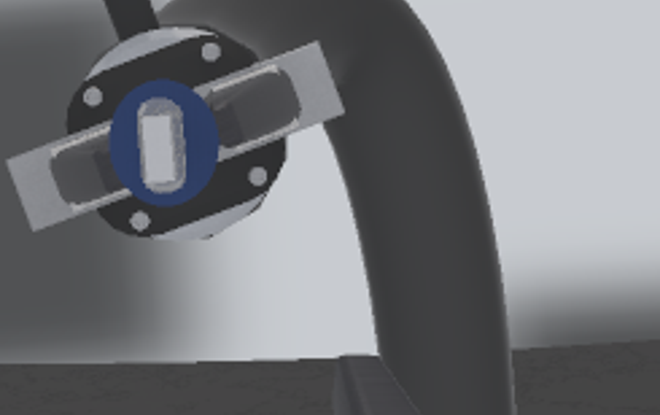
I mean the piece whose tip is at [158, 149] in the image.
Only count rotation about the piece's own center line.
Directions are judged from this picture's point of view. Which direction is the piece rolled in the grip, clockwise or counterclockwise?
clockwise
